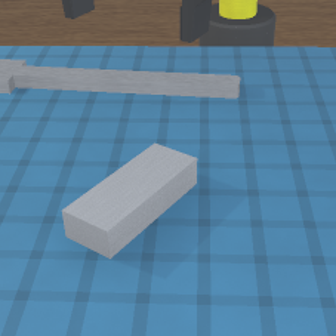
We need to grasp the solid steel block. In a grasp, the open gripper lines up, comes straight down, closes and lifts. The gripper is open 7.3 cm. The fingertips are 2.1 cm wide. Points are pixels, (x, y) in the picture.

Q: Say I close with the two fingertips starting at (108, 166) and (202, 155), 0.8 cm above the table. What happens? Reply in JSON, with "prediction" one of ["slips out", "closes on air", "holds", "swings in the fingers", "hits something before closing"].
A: {"prediction": "slips out"}
